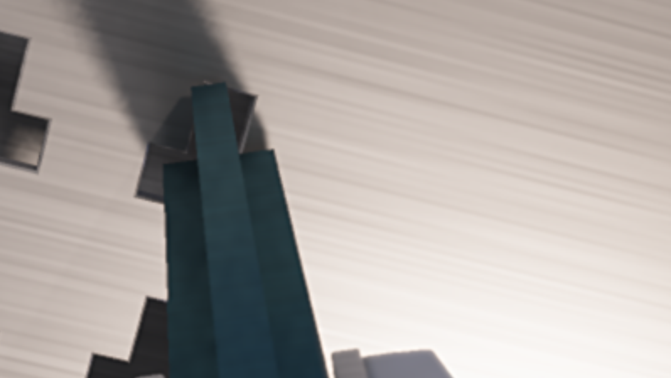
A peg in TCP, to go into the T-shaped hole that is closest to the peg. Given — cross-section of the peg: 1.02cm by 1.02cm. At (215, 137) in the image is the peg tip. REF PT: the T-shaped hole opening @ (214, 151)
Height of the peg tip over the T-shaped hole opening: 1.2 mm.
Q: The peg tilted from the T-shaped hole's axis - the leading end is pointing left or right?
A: right
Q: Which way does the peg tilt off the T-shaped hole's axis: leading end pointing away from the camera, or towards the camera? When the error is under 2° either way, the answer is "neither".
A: neither
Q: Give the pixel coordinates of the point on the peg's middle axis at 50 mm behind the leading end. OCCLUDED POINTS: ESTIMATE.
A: (241, 324)
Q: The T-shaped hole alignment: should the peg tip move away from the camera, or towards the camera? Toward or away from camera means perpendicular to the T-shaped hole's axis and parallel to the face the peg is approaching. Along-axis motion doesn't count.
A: away
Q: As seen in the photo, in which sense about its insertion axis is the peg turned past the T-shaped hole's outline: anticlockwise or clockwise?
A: anticlockwise
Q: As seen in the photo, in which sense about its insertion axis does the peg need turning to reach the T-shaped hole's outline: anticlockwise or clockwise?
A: clockwise
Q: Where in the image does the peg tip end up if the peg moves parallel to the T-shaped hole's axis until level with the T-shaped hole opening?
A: (214, 134)
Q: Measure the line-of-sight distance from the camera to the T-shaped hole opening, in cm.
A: 18.0 cm
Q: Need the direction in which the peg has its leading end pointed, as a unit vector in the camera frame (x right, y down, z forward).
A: [-0.04, -0.33, 0.94]
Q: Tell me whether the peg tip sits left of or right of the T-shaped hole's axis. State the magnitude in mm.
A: right, 0.5 mm
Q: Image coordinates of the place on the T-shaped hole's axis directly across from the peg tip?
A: (215, 154)
